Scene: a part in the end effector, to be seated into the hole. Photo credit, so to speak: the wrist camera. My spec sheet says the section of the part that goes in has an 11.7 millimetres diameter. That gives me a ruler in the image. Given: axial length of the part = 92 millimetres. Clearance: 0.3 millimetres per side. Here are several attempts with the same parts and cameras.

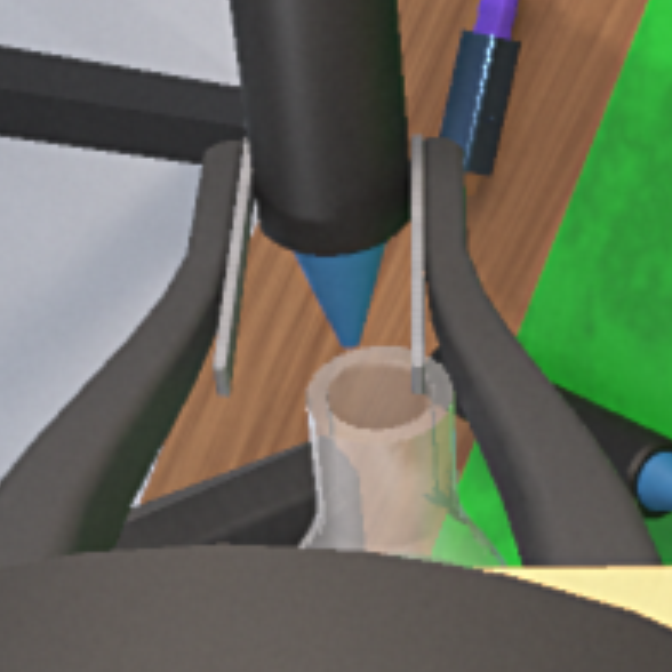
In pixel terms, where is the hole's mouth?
(379, 393)

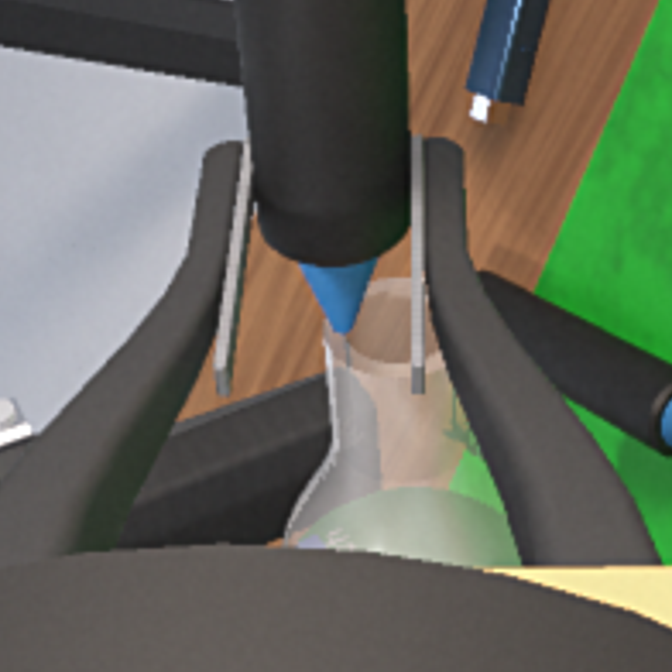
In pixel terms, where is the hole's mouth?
(398, 325)

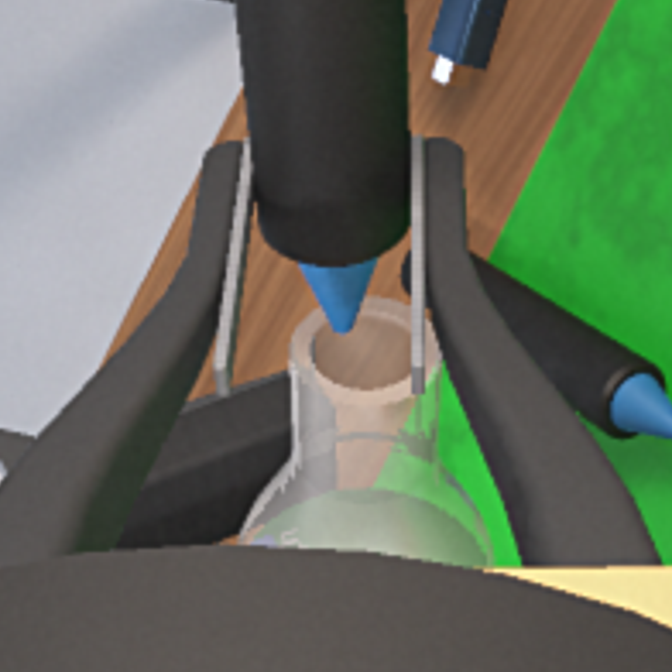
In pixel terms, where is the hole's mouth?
(366, 349)

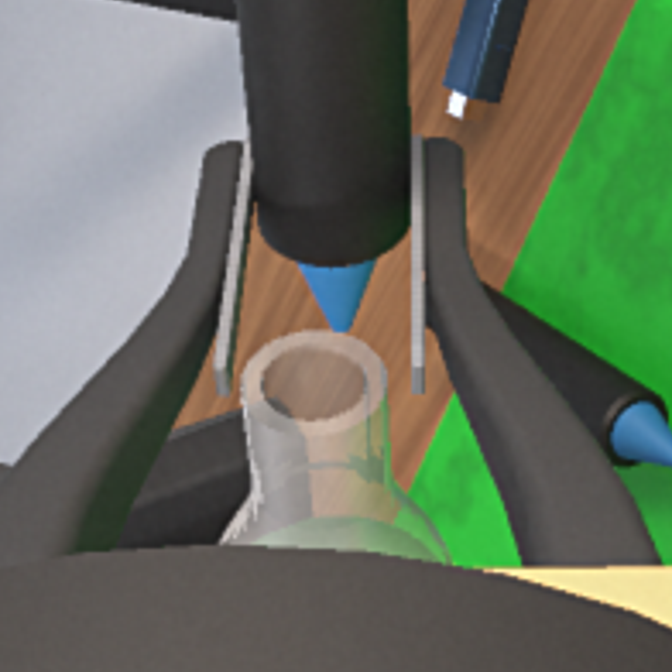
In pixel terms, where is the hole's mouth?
(314, 381)

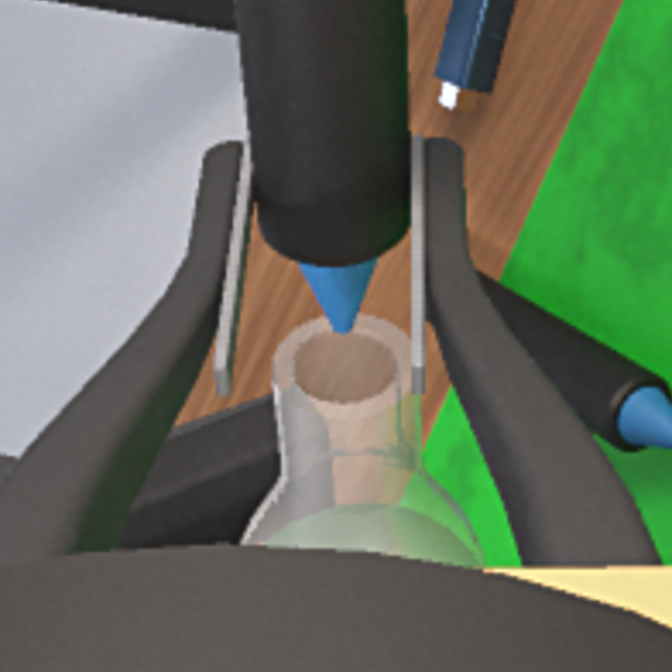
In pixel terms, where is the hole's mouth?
(345, 364)

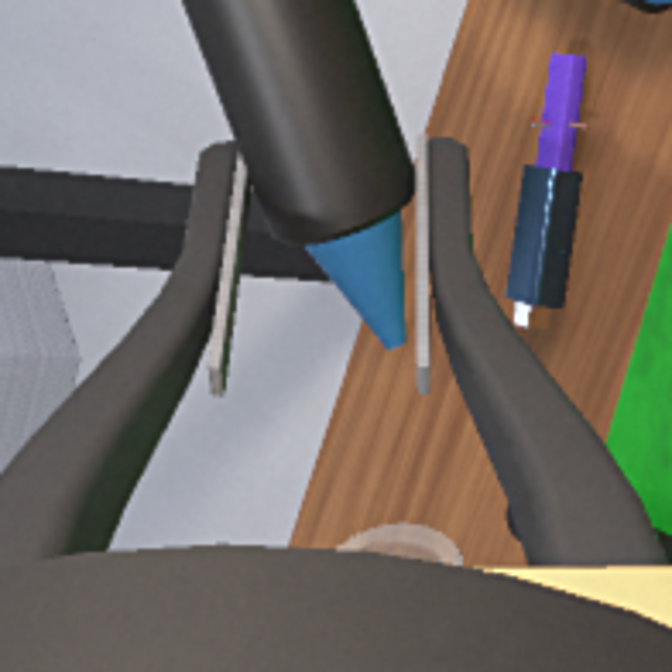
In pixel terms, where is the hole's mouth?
(391, 573)

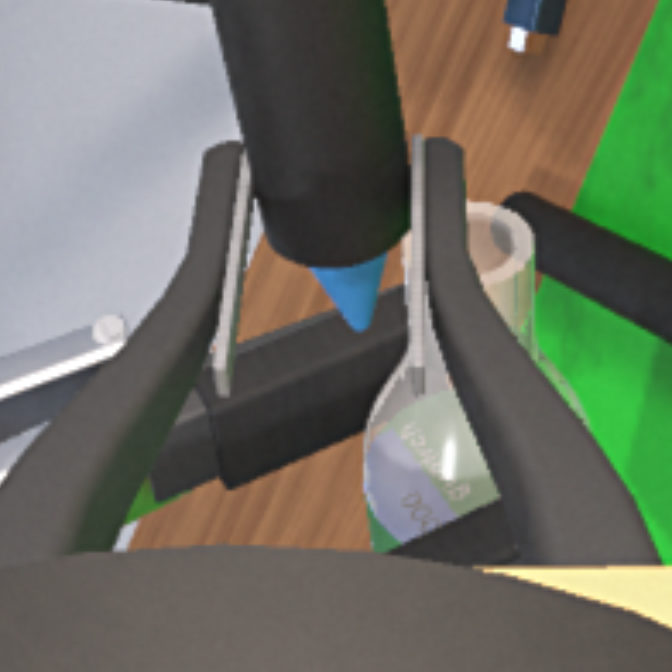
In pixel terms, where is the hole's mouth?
(467, 243)
